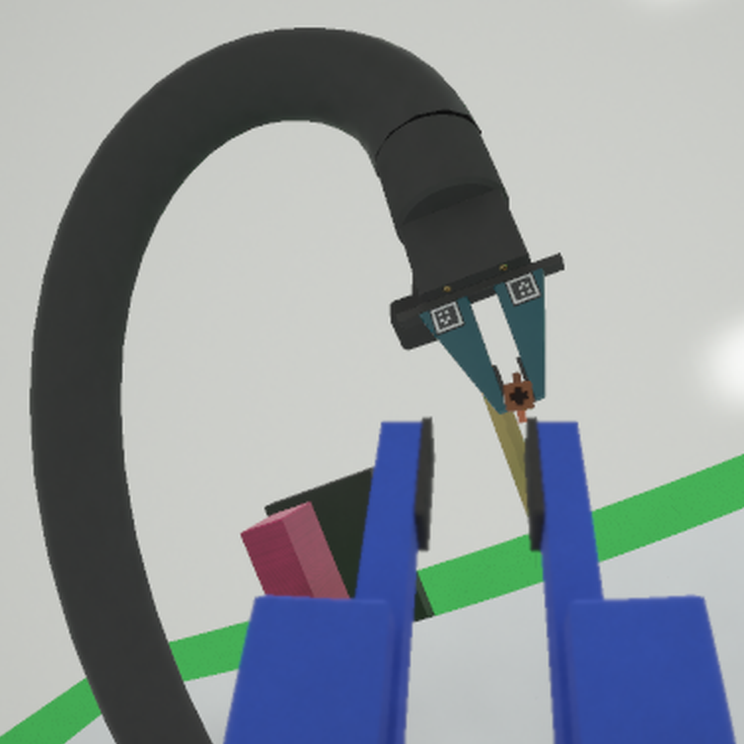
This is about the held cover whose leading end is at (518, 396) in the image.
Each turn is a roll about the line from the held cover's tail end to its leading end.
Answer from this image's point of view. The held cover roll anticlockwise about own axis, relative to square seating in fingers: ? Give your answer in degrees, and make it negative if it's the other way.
-13
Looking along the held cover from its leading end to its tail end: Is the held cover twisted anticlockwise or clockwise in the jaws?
clockwise
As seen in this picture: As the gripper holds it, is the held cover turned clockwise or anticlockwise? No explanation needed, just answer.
clockwise
